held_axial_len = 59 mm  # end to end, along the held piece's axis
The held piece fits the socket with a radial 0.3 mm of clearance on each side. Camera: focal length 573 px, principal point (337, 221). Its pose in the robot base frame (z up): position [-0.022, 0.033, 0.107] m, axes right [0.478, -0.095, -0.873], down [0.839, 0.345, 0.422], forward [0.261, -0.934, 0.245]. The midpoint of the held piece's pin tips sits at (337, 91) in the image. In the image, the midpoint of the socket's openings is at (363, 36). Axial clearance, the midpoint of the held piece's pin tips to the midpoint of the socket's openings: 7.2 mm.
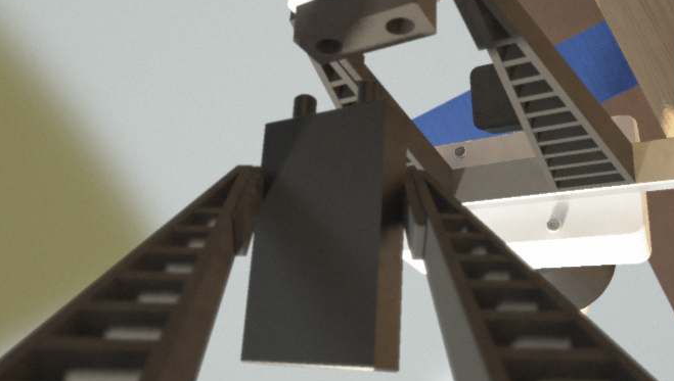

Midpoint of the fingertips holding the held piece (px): (331, 183)
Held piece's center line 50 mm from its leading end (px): (320, 319)
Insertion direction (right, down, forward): [0.04, -0.97, 0.25]
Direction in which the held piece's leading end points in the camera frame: [0.06, -0.96, 0.26]
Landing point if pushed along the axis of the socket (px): (338, 61)
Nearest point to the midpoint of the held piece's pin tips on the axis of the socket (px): (362, 68)
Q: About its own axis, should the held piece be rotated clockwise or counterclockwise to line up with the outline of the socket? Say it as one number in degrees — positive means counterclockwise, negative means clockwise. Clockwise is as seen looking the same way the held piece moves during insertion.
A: 0
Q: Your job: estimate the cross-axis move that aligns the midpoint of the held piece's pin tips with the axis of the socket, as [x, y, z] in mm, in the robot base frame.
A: [-2.1, 7.9, -7.9]
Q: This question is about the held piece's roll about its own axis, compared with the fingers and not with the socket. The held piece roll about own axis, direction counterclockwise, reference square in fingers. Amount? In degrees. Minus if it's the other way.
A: 31
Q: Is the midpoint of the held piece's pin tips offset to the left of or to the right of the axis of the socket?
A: Left
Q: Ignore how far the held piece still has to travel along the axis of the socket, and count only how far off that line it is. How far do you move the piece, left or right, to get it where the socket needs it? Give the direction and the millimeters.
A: 5.2 mm right
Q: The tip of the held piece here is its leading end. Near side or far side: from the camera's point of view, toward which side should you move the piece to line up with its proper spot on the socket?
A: Near side
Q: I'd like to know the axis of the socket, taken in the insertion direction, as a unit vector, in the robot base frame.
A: [-0.72, -0.57, -0.38]
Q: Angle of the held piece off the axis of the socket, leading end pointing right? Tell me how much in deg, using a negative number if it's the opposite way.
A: 1
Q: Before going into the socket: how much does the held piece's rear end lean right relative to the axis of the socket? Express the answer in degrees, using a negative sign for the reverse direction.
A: -1
